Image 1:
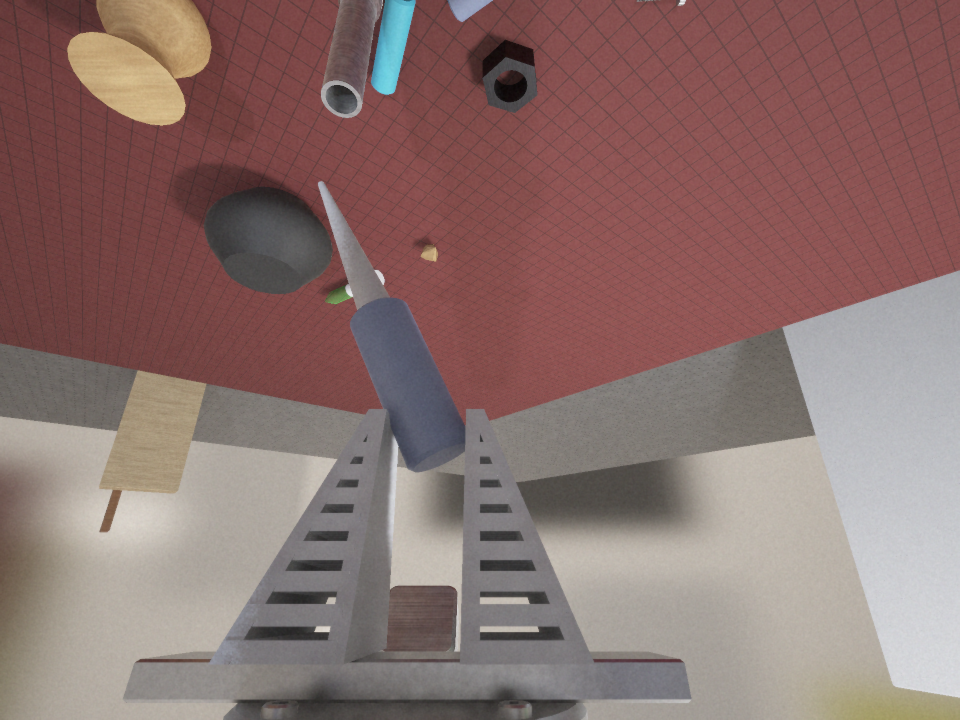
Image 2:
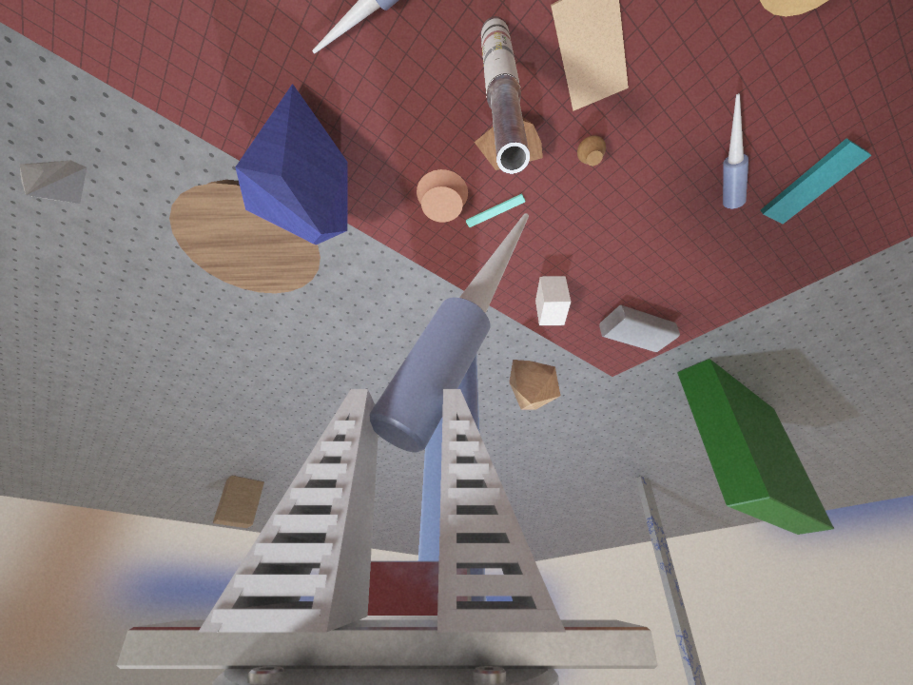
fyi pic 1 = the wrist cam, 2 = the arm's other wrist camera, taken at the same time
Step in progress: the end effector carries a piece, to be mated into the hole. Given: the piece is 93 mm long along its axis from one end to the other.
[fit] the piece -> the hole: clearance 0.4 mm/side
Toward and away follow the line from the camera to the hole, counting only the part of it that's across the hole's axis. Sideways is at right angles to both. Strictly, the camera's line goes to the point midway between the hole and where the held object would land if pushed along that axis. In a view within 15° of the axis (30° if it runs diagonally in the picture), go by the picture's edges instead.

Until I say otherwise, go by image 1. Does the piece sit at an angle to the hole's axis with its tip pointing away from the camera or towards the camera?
away
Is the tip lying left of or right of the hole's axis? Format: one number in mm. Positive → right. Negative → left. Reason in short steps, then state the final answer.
Tip at (321, 183), hole at (341, 99)
Gap along the axis ≈ 38.1 mm
Pushed straight in, it lands at (337, 99)
Its miss has a component of 4.6 px left
Scale that way ≈ 3.22 px/mm
Offset = 4.6 / 3.22 = 1.4 mm
Answer: -1.4
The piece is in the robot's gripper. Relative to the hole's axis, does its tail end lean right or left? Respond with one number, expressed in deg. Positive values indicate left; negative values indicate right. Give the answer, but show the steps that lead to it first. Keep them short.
Tip at (321, 183)
50 mm back along its center line: (376, 310)
If it were straight, that would be at (293, 327)
The difference has a component of 76.5 px right
At about 3.97 px/mm, that's 76.5 / 3.97 = 19.3 mm
Its tail end leans asin(19.3 / 50) = 23° that way, so its tip points left
Answer: -23
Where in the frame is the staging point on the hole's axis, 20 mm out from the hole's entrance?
(333, 141)
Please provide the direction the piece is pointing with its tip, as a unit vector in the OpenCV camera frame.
[-0.43, -0.82, 0.37]
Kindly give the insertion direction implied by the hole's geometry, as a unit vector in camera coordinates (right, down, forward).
[0.00, -0.92, 0.40]
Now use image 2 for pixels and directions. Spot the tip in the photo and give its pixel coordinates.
(526, 215)
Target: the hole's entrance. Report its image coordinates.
(513, 158)
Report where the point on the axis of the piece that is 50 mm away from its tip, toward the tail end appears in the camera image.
(468, 312)
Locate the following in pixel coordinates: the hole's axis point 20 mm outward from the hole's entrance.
(517, 186)
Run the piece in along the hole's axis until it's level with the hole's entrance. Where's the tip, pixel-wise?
(517, 158)
